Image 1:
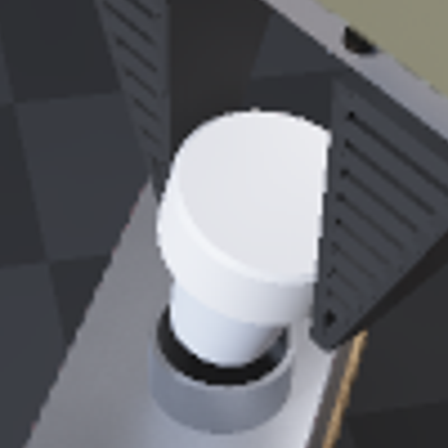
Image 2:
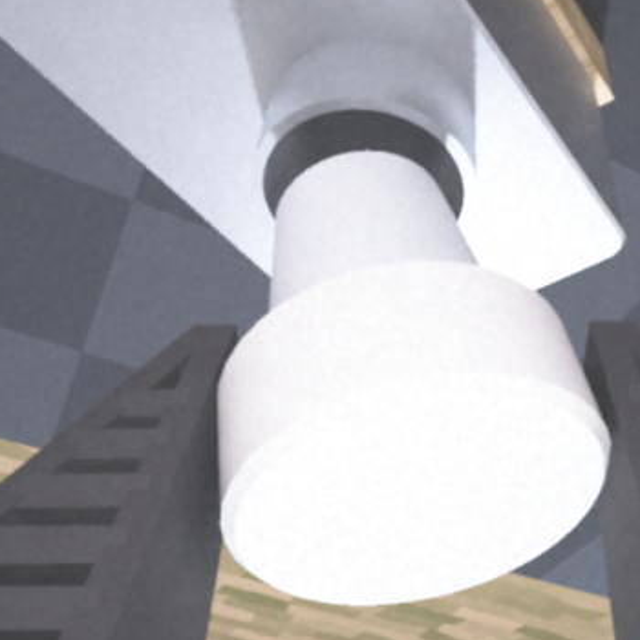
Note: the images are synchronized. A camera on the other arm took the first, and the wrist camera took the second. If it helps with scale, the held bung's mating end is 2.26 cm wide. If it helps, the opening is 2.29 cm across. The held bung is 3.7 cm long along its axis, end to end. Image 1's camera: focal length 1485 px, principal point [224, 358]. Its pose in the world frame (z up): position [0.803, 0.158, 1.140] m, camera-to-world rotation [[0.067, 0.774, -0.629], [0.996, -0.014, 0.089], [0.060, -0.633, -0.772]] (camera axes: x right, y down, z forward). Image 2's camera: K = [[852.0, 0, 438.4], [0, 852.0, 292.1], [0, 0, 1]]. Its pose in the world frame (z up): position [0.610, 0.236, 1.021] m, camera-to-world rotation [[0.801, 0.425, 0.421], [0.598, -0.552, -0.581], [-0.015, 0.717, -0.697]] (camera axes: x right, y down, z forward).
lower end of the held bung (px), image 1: [224, 317]
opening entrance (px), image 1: [223, 334]
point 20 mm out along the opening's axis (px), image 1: [230, 254]
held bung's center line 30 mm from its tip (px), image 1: [266, 216]
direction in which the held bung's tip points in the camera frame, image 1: [-0.21, 0.49, 0.84]
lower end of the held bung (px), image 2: [361, 222]
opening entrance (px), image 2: [364, 194]
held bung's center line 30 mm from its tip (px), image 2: [410, 445]
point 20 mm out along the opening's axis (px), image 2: [348, 326]
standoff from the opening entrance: 4.5 mm
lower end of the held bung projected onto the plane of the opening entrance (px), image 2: [364, 195]
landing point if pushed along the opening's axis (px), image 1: [222, 334]
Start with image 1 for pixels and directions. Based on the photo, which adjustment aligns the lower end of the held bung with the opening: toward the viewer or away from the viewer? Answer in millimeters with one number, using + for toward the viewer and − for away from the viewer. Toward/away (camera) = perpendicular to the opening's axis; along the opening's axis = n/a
-0.1
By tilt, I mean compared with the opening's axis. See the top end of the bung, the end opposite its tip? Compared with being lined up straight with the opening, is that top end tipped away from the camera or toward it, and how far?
Toward the camera, 8 degrees.
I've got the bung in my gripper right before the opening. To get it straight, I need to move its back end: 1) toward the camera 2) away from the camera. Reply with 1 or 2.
2
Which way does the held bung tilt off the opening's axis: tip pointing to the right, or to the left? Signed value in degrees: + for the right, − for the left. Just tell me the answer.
-9
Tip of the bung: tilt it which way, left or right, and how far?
9° to the right
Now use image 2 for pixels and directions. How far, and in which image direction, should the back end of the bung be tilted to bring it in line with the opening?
12° to the left
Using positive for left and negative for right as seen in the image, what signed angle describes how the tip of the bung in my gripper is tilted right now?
12°
